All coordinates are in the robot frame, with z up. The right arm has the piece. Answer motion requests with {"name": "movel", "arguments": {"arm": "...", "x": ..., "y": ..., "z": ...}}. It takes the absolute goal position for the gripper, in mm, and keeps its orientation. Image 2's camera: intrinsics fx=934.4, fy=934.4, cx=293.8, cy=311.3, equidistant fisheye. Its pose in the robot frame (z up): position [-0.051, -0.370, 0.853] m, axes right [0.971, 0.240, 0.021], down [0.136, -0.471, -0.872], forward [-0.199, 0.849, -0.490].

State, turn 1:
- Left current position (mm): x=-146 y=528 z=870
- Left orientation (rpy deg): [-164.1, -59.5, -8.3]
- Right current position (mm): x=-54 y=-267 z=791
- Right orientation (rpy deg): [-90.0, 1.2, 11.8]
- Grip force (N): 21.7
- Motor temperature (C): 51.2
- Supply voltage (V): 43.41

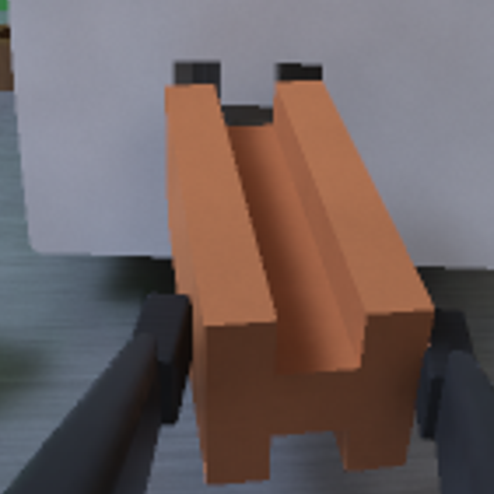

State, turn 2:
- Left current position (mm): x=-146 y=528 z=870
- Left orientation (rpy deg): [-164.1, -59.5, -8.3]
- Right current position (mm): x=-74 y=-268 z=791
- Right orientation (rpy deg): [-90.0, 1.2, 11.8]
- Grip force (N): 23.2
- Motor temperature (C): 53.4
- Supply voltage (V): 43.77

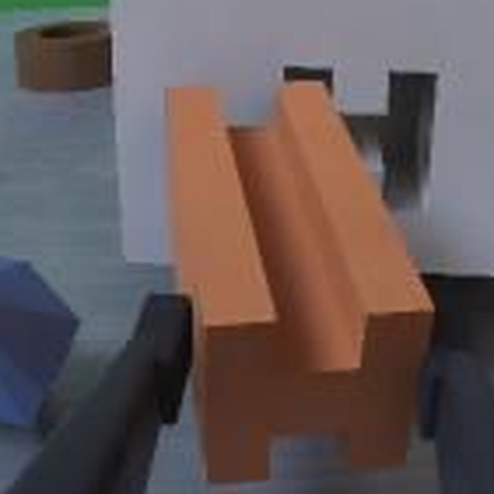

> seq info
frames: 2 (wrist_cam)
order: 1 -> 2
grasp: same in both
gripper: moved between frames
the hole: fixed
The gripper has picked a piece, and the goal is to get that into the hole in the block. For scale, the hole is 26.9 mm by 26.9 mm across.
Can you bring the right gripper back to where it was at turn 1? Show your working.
Now at x=-74 y=-268 z=791
Move by x=20 y=1 z=0
x: -74 + 20 = -54
y: -268 + 1 = -267
z: 791 + 0 = 791
Answer: {"name": "movel", "arguments": {"arm": "right", "x": -54, "y": -267, "z": 791}}

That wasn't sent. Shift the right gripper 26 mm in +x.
{"name": "movel", "arguments": {"arm": "right", "x": -48, "y": -268, "z": 791}}
